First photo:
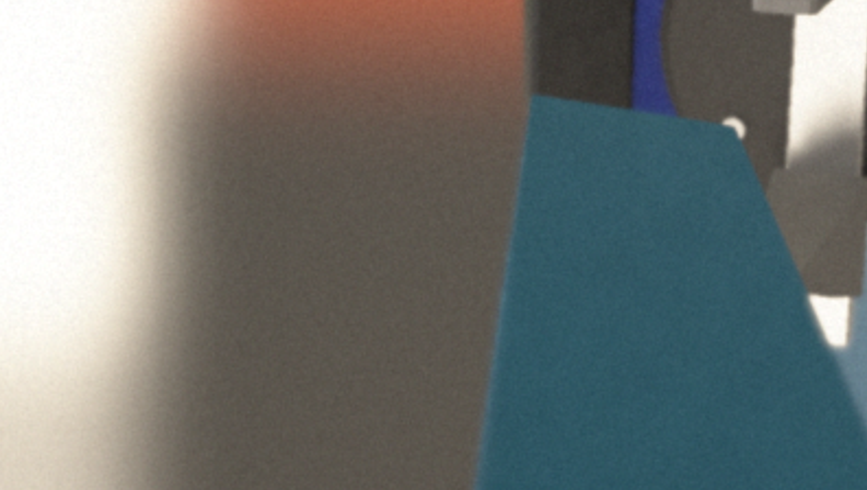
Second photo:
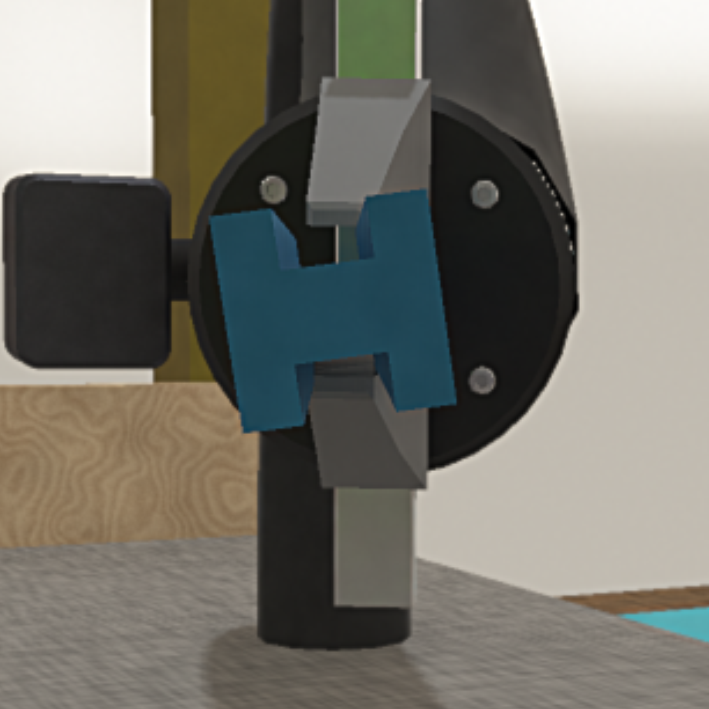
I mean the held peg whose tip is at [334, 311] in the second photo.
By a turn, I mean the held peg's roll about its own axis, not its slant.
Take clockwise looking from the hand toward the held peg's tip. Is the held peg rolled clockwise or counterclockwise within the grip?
clockwise
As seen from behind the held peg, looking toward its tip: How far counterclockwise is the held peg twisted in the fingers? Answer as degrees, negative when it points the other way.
-8
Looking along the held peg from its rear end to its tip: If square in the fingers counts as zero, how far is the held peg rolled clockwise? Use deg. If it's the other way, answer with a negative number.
8
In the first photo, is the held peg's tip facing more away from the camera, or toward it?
away
